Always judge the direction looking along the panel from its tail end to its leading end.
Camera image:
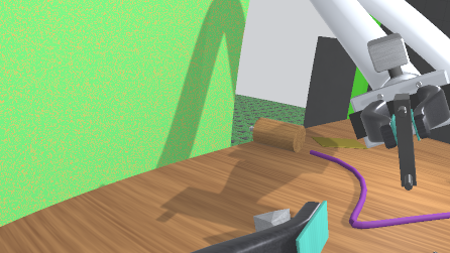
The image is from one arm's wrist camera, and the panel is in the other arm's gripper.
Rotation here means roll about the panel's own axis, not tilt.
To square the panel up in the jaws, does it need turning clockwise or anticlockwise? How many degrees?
clockwise, 13 degrees

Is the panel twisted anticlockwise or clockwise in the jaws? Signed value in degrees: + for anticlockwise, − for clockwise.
13
